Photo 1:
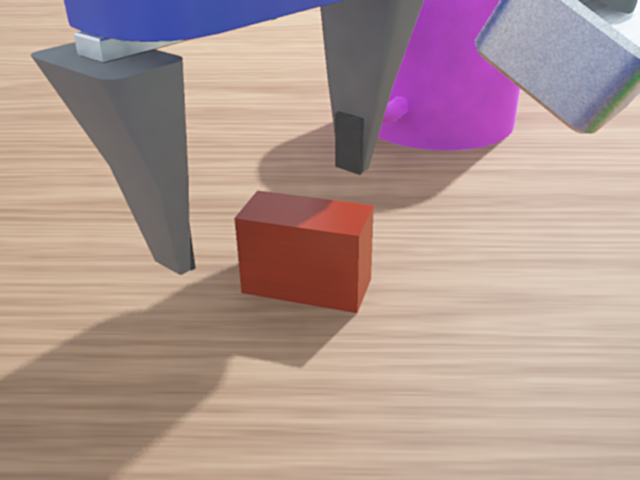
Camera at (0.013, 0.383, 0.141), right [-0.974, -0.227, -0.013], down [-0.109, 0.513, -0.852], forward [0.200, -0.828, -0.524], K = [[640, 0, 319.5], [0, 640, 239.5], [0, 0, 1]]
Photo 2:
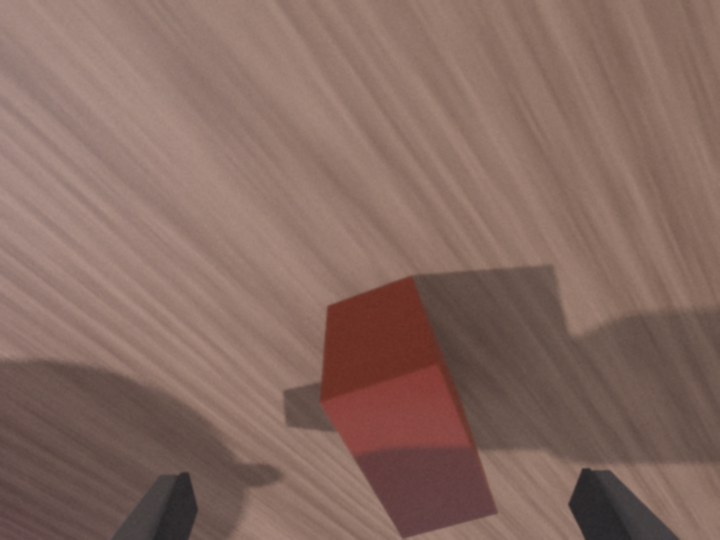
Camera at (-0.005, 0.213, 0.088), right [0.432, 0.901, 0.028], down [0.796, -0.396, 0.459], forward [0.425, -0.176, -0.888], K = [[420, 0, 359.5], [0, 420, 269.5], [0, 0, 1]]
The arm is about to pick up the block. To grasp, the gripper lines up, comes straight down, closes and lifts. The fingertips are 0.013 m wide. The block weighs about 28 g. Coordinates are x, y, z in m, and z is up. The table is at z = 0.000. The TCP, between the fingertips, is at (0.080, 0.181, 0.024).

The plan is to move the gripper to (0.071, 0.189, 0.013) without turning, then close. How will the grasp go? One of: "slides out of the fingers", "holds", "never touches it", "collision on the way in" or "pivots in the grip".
holds
